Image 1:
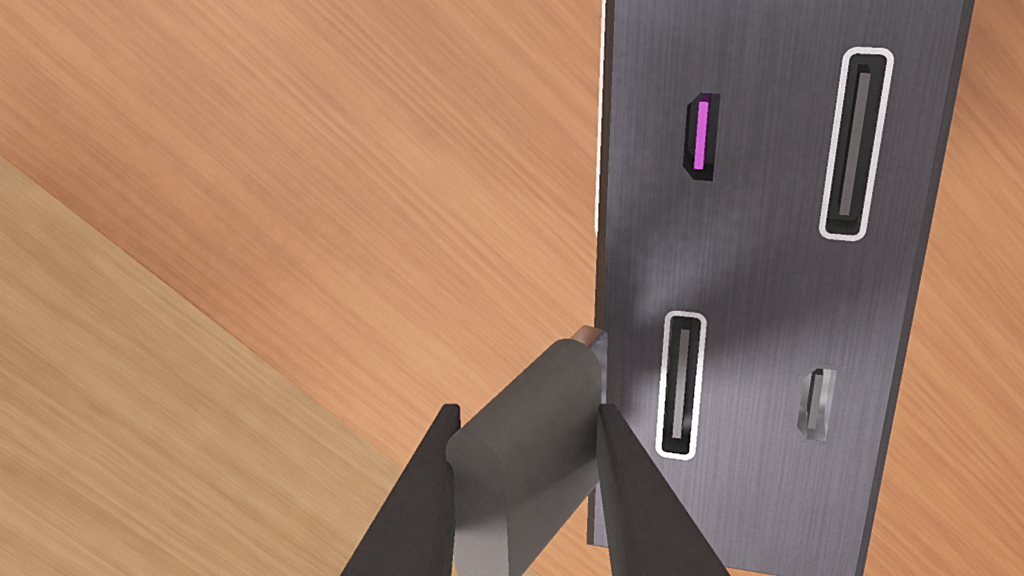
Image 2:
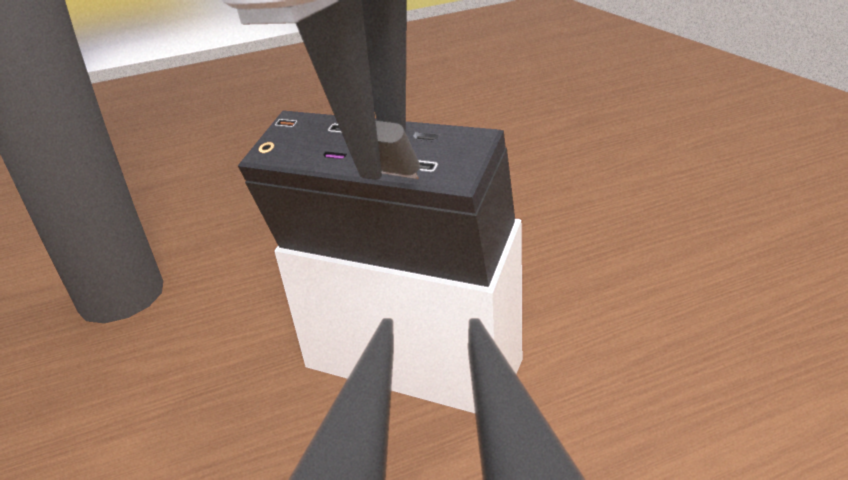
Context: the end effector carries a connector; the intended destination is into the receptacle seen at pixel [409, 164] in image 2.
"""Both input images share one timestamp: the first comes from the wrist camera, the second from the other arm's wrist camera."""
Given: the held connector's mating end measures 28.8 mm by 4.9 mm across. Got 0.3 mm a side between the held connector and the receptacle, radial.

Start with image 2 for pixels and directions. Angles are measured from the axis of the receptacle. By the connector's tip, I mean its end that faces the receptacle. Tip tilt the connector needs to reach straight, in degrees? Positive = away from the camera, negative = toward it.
-16.6°
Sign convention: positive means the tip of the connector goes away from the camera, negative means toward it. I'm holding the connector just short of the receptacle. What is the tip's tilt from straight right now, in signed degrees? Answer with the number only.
16.6
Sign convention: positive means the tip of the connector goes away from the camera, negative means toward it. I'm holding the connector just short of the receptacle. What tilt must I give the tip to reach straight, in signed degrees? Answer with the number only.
-16.6
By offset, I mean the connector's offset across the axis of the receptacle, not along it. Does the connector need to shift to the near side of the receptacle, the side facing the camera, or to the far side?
far
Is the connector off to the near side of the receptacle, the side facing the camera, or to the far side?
near
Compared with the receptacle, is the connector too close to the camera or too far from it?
Too close
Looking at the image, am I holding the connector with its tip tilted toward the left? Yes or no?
No
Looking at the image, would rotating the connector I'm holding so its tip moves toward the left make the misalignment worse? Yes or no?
No
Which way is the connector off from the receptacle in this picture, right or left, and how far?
Left, 8.5 mm
